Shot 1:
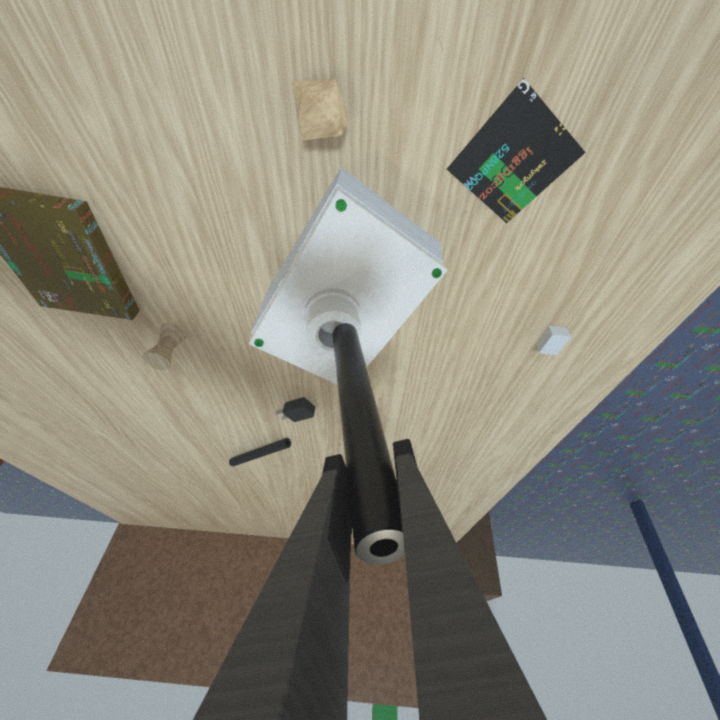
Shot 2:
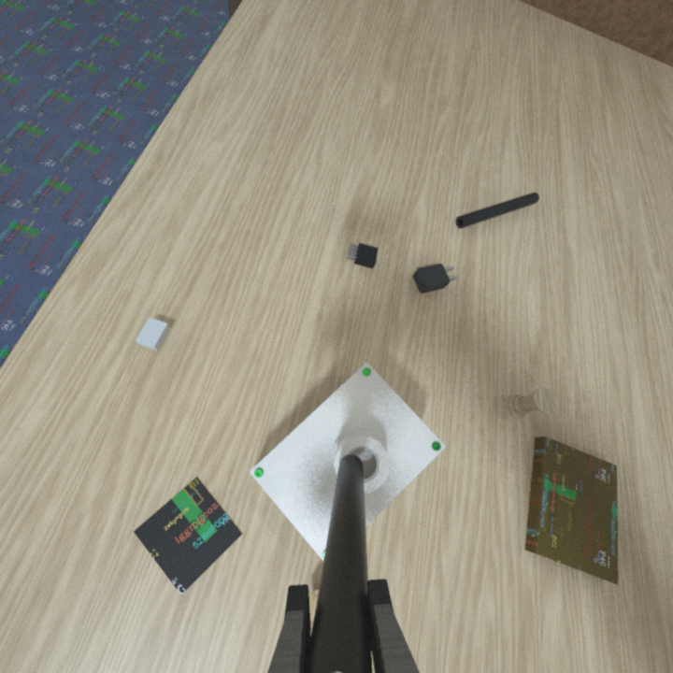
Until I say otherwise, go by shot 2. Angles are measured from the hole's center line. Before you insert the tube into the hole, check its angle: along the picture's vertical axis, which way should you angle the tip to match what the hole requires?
Down

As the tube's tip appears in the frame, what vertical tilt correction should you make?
Tip tilted down

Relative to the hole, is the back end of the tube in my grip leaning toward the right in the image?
No

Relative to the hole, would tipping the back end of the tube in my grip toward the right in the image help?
Yes

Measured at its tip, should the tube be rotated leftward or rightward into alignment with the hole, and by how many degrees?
Leftward, 3°

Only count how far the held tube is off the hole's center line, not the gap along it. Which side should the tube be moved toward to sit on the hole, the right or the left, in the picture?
right

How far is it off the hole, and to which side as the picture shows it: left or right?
7 mm to the left

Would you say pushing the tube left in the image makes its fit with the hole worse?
Yes
